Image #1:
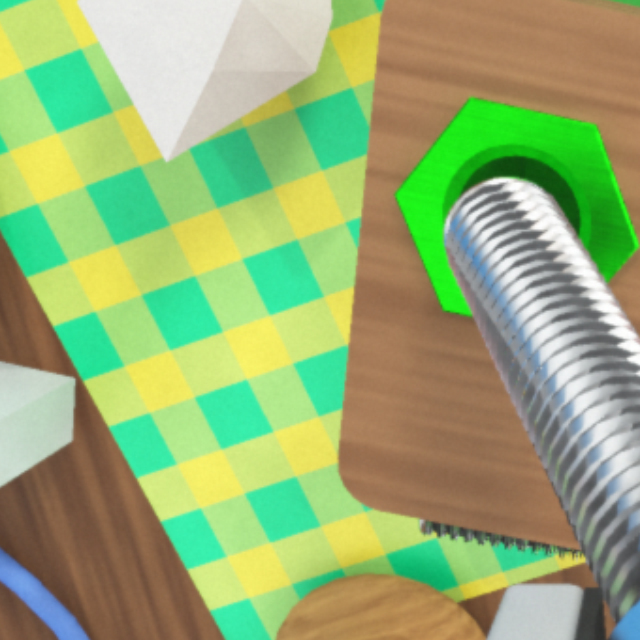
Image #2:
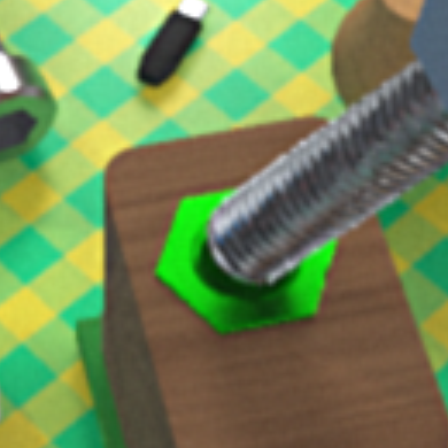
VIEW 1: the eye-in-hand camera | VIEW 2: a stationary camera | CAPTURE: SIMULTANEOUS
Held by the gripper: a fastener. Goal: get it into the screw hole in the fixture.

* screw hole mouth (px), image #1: (516, 221)
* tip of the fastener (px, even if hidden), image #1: (502, 231)
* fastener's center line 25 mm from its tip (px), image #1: (545, 311)
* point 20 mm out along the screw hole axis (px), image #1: (493, 242)
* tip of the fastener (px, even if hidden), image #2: (244, 242)
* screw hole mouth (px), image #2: (246, 255)
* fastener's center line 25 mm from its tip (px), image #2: (311, 196)
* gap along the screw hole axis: 6.5 mm
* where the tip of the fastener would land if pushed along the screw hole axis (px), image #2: (242, 259)
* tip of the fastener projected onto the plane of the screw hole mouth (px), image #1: (509, 225)
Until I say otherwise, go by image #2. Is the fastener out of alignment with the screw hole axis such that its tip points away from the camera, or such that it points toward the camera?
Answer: away
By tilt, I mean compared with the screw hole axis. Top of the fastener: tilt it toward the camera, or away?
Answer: Away
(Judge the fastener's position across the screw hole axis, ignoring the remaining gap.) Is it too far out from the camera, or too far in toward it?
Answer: Too far in toward the camera, 1.2 mm.
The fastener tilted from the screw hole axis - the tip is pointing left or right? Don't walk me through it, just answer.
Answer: left
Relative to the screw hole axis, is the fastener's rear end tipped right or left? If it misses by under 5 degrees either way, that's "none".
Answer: right
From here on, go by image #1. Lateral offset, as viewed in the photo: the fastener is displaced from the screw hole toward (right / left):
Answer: Left
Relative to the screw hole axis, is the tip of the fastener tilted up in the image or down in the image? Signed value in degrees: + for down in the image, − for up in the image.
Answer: -19
